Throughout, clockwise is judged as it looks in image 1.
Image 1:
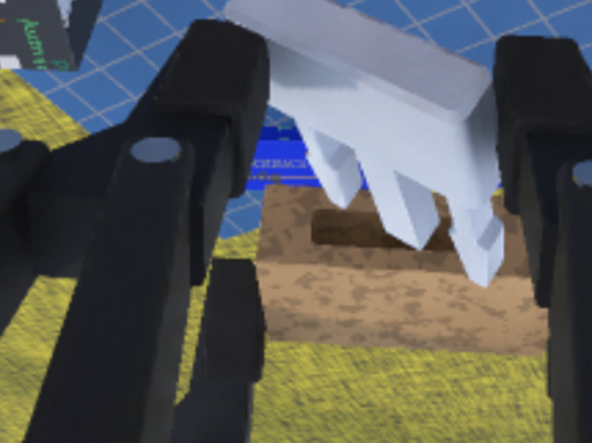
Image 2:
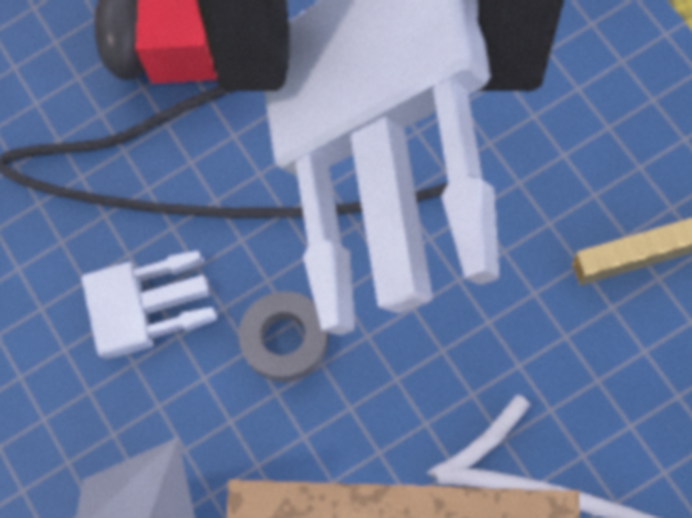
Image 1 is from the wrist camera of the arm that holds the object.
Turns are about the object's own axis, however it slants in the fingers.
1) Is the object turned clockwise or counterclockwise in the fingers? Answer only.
clockwise
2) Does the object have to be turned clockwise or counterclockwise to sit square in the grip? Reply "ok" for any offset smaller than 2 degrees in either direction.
counterclockwise
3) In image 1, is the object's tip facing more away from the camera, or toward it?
away
